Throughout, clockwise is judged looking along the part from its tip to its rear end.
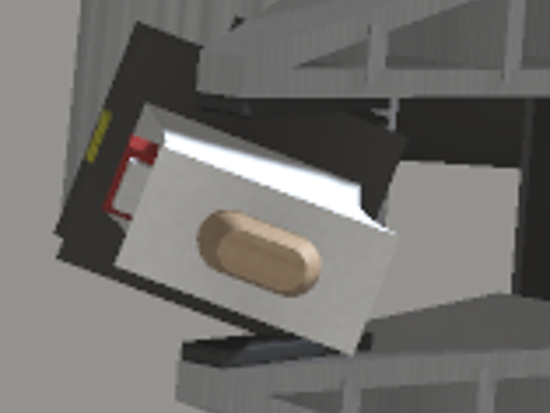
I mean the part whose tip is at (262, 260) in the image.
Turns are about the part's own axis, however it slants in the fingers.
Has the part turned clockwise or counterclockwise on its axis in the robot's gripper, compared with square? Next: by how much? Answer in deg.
Clockwise, 17 deg

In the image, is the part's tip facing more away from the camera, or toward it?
Toward
